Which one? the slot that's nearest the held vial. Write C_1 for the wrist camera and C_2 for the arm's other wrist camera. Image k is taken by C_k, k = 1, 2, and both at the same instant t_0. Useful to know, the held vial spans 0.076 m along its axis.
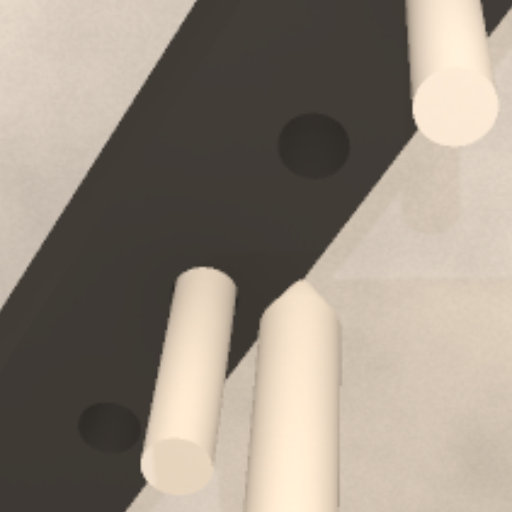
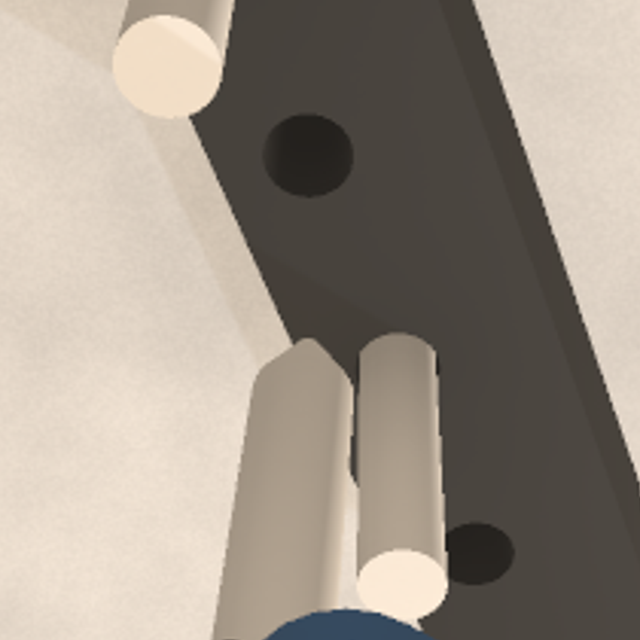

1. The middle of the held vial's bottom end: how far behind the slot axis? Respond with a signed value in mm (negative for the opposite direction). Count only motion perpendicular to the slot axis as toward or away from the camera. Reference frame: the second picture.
0
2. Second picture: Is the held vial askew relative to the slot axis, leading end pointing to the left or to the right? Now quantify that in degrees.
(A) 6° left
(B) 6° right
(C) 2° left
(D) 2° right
D
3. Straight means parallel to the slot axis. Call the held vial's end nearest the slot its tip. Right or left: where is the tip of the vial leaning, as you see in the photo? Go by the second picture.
right
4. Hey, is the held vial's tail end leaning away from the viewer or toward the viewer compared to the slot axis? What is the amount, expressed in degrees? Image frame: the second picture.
1° toward
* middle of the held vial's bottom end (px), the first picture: [302, 288]
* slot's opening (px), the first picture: [313, 146]
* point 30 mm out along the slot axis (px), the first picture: [307, 251]
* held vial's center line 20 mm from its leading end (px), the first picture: [297, 389]
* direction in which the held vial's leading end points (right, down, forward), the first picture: [0.01, -0.61, 0.79]
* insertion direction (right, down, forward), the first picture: [0.01, -0.58, 0.81]
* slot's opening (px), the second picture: [308, 156]
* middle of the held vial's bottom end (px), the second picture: [308, 349]
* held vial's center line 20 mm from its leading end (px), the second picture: [294, 466]
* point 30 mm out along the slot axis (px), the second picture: [299, 287]
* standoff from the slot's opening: 41 mm
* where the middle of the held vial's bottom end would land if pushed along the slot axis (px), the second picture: [318, 160]
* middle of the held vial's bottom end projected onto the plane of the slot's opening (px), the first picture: [311, 138]
